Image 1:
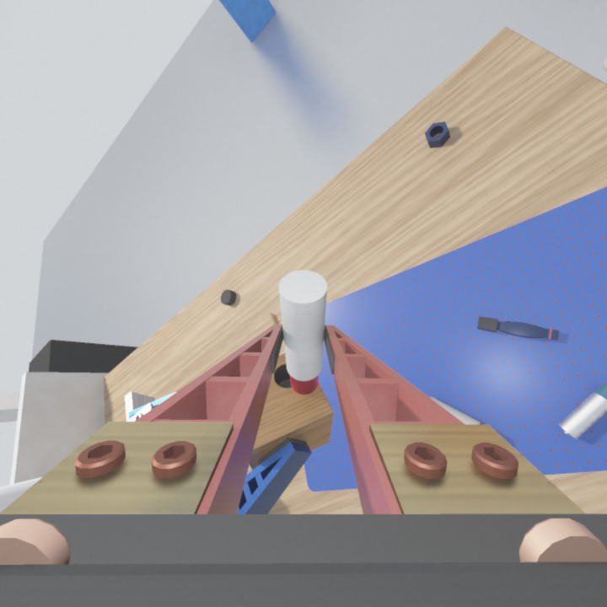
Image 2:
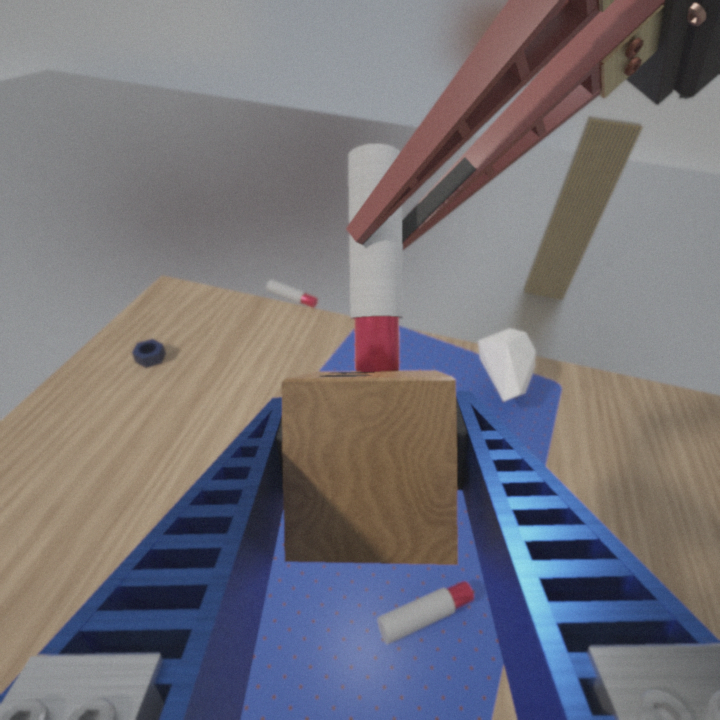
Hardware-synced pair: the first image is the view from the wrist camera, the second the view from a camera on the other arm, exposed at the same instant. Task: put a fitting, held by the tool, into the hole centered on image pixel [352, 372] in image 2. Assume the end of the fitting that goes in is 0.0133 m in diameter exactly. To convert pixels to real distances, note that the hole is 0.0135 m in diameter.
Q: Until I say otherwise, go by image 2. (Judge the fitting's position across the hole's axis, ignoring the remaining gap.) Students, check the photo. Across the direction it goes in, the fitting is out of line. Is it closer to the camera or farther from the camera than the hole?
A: Farther

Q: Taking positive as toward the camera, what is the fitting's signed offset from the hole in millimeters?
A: -5.5 mm

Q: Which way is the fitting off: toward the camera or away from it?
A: Away from the camera, 5.5 mm.

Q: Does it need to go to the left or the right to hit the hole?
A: left

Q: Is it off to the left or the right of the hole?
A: right
